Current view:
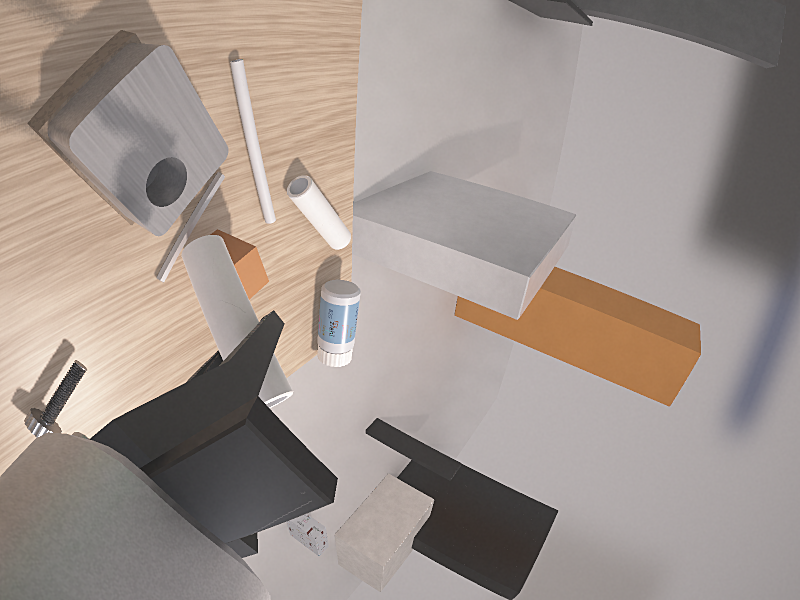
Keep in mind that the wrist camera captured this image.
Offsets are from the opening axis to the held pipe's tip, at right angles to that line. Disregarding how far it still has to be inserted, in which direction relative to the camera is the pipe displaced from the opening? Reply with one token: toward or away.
away

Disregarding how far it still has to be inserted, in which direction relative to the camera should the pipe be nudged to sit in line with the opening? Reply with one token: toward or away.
toward

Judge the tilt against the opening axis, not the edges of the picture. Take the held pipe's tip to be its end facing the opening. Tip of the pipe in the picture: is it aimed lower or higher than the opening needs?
higher

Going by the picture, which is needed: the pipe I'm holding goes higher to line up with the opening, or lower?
higher
